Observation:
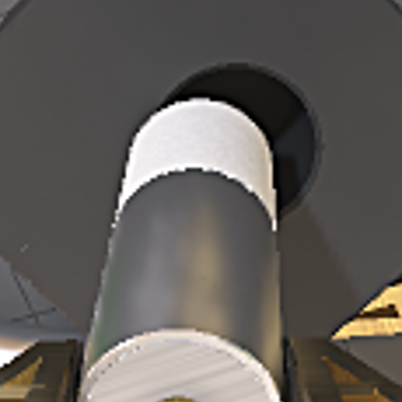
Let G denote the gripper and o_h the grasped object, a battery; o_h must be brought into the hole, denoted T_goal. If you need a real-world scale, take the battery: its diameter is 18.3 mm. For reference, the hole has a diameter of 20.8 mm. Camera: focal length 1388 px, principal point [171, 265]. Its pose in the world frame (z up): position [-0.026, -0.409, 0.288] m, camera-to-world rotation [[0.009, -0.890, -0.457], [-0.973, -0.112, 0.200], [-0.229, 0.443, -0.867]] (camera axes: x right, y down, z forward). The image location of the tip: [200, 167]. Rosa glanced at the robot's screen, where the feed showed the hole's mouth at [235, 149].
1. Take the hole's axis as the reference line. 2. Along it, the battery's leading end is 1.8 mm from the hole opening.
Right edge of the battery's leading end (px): [272, 168]
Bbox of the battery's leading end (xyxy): [129, 98, 271, 233]
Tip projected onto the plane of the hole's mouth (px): [200, 164]
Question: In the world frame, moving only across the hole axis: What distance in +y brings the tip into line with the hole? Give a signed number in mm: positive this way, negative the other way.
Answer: -4
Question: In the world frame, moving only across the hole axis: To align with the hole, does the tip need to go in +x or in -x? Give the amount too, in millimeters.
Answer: +x, 2 mm
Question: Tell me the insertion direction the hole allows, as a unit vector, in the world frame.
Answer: [-0.14, 0.22, -0.97]
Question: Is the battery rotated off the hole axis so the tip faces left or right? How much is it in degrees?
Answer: Right, 3°
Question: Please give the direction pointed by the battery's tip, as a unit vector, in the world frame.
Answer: [-0.06, 0.18, -0.98]
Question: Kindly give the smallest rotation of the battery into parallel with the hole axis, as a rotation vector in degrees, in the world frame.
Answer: [2, 5, 1]
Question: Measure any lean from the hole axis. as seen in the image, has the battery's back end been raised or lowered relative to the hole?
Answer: it's been lowered.
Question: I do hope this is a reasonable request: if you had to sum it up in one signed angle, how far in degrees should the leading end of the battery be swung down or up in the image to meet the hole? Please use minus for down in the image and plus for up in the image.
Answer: -5°
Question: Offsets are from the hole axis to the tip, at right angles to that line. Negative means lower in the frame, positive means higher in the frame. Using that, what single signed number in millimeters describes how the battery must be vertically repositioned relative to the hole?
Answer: +2 mm
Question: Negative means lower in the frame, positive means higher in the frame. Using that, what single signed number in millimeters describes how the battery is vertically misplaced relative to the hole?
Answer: -2 mm
